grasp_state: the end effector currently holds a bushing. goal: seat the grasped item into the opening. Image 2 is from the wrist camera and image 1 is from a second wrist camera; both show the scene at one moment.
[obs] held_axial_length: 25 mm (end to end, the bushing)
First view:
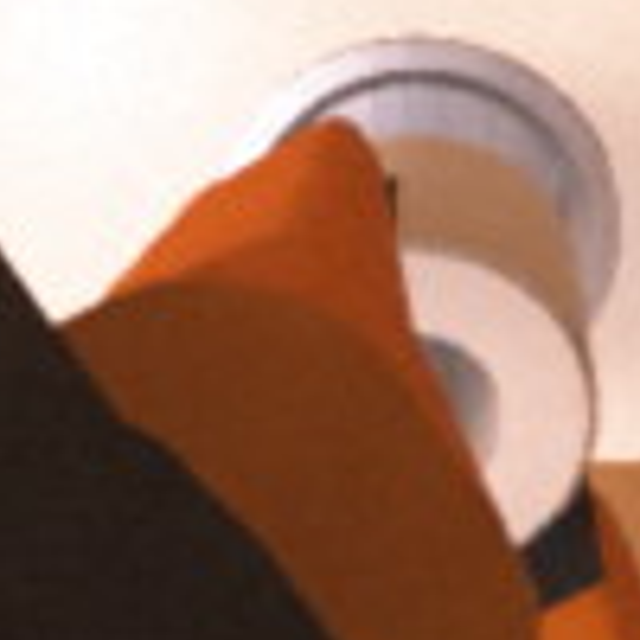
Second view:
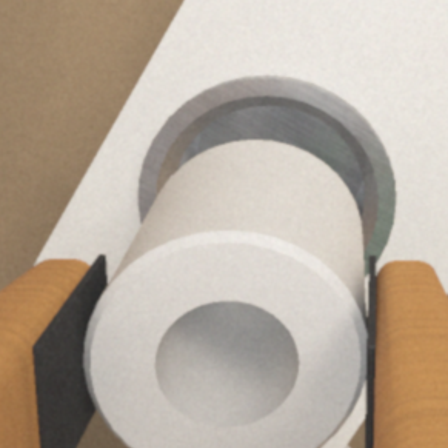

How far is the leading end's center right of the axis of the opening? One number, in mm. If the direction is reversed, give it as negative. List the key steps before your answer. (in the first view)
Leading end at (417,288), opening at (417,237)
Gap along the axis ≈ 11.3 mm
Pushed straight in, it lands at (417,236)
Its miss has a component of 0.1 px right
Scale that way ≈ 12.11 px/mm
Offset = 0.1 / 12.11 = 0.0 mm
Answer: 0.0

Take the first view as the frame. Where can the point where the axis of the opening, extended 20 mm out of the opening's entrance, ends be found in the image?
(417,335)

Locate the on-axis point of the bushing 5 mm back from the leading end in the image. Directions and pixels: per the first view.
(415,312)

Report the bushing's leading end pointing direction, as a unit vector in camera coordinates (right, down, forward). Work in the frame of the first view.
[0.06, -0.12, 0.99]

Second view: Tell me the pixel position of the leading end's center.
(256,240)

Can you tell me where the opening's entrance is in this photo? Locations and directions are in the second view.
(268,202)

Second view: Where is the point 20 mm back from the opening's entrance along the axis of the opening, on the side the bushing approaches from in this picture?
(243,275)

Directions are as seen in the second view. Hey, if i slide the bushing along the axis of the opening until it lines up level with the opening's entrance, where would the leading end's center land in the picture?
(268,202)
